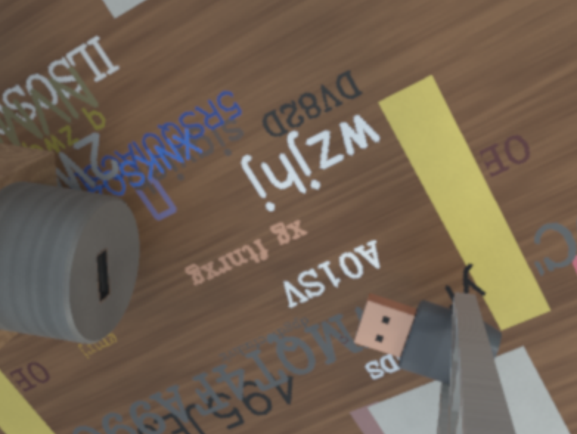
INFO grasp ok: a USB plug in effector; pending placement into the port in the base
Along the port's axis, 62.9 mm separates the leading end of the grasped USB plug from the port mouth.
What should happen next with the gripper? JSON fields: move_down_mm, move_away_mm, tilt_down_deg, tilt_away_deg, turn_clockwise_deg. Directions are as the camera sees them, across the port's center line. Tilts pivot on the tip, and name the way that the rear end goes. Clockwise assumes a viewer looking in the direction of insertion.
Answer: {"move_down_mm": 0.1, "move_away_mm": 0.0, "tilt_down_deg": -9, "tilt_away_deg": -6, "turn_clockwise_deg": -2}
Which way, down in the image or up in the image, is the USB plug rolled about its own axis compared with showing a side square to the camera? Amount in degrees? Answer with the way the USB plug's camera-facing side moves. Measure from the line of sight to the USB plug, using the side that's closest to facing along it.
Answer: 28 degrees down
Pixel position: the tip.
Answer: (361, 317)
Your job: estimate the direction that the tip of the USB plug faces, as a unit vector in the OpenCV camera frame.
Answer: [-0.94, -0.32, -0.09]
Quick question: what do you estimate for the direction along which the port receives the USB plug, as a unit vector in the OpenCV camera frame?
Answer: [-0.99, -0.16, 0.00]
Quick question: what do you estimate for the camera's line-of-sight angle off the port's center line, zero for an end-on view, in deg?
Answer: 65
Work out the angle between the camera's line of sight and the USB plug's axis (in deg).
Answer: 89
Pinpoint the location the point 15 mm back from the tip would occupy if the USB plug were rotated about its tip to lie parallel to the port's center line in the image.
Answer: (423, 327)
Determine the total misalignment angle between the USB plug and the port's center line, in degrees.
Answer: 11
